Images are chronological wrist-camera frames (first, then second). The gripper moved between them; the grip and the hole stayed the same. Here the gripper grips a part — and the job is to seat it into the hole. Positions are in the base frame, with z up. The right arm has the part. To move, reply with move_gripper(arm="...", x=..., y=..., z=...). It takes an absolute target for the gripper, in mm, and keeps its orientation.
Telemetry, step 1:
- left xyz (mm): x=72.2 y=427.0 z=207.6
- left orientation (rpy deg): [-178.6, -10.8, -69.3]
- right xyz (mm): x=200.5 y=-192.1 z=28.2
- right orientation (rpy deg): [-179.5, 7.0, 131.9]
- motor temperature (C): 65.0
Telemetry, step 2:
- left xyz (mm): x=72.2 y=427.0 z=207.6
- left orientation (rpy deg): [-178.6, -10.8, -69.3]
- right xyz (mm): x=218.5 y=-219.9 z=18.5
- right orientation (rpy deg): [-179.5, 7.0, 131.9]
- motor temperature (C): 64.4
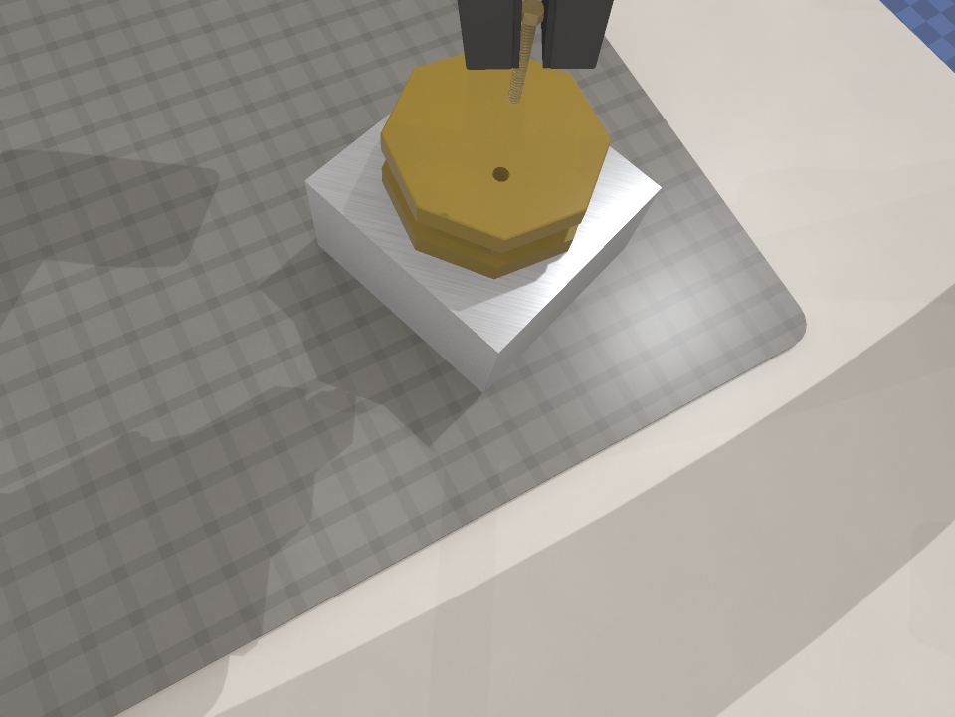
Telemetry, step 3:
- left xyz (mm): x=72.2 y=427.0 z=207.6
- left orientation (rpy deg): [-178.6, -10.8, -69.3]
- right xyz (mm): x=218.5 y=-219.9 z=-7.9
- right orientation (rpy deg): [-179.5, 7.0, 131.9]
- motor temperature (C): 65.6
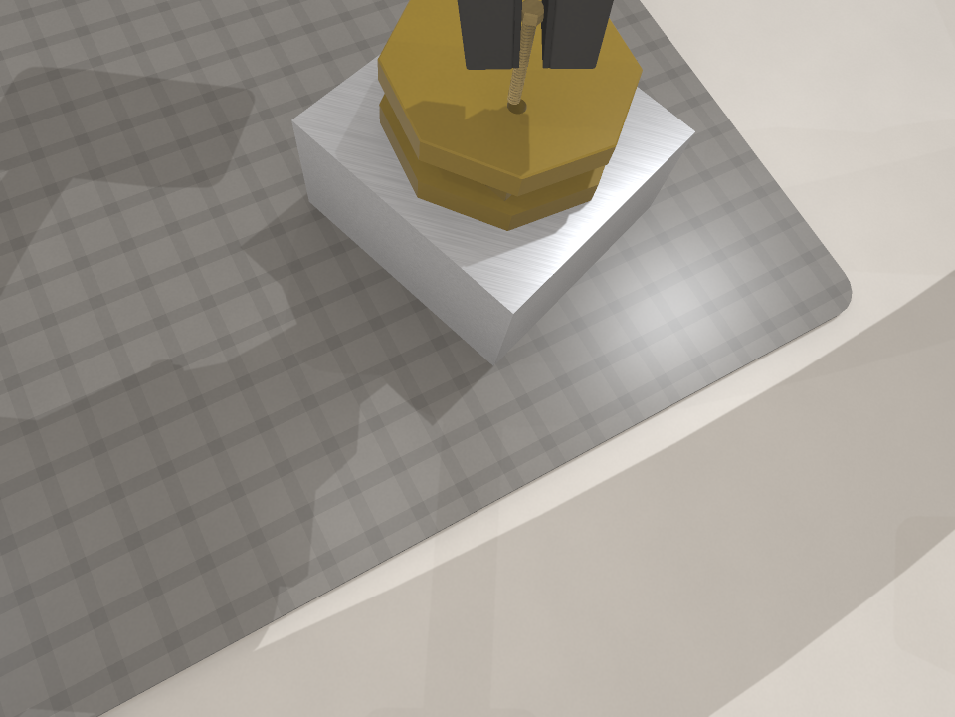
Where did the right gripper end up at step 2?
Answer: x=218.5 y=-219.9 z=18.5
